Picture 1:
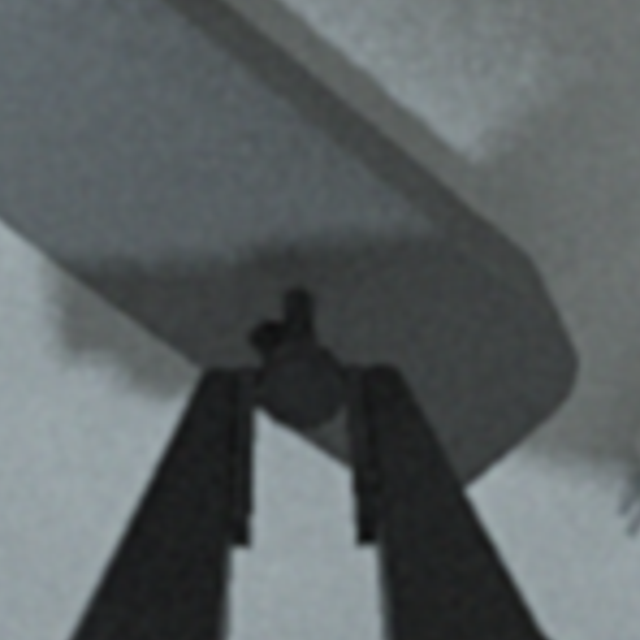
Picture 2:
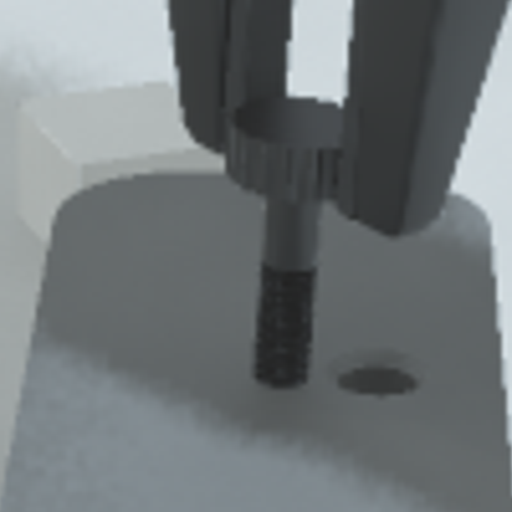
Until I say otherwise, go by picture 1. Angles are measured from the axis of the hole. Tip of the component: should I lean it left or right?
Left.
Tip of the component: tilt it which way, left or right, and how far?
3° to the left
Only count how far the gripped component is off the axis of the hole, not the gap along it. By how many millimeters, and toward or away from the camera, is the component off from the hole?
6 mm toward the camera.
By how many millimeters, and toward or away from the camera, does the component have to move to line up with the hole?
6 mm away from the camera.
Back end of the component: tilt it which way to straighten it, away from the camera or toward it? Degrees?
Toward the camera, 2°
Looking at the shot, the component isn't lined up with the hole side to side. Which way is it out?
Right
